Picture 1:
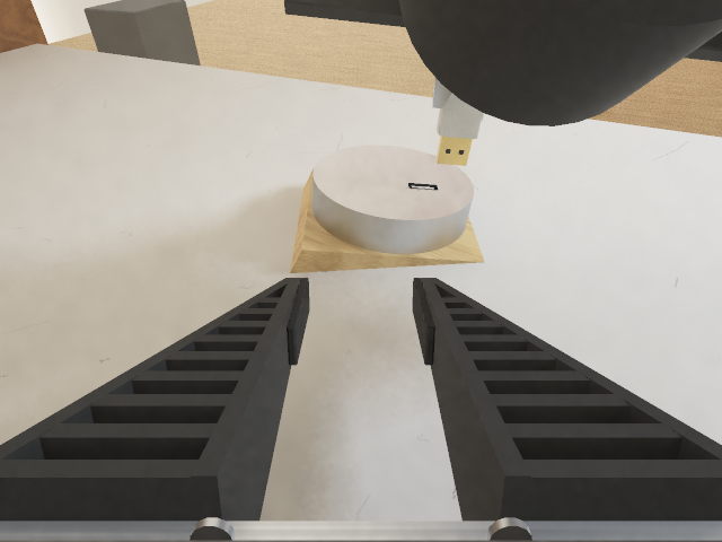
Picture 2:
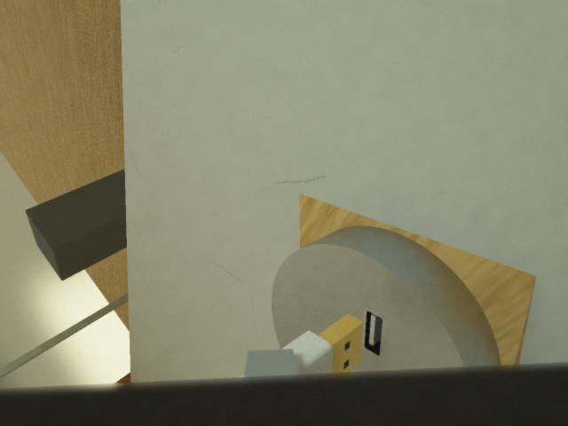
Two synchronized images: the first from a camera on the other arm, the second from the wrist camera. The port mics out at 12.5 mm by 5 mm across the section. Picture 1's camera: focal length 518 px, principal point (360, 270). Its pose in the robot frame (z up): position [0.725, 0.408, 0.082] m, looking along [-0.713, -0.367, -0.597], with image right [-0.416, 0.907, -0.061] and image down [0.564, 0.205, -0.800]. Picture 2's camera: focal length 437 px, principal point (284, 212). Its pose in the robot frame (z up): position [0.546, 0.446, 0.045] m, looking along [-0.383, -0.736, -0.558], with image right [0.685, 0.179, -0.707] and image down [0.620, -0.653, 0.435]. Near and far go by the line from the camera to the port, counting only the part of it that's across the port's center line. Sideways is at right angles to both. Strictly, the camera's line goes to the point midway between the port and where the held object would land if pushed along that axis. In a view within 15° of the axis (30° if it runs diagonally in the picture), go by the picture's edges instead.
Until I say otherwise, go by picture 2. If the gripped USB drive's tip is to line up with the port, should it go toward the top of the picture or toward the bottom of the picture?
Down
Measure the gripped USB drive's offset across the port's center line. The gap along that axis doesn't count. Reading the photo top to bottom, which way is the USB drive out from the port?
Toward the top
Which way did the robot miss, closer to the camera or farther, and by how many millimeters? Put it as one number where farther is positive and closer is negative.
-9.4 mm
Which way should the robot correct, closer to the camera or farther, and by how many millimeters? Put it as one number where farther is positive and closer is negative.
+9.4 mm
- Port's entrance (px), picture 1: (423, 186)
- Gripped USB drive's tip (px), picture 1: (451, 162)
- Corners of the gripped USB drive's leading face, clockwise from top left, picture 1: (435, 159), (464, 161), (466, 166), (437, 163)
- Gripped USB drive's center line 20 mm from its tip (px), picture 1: (461, 114)
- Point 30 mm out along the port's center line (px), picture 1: (435, 117)
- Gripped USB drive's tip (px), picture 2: (354, 338)
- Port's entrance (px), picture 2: (373, 333)
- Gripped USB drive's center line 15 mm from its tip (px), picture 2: (310, 372)
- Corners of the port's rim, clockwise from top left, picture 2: (366, 310), (382, 318), (379, 356), (364, 347)
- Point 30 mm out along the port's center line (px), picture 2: (293, 397)
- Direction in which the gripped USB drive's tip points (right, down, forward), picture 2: [0.72, -0.30, 0.63]
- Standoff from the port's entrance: 13.5 mm
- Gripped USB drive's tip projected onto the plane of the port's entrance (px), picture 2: (387, 312)
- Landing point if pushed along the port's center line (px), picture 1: (444, 192)
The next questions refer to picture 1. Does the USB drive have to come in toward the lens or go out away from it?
out
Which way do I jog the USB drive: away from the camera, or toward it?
away
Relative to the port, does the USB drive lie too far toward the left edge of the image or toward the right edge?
It lies too far toward the right edge.
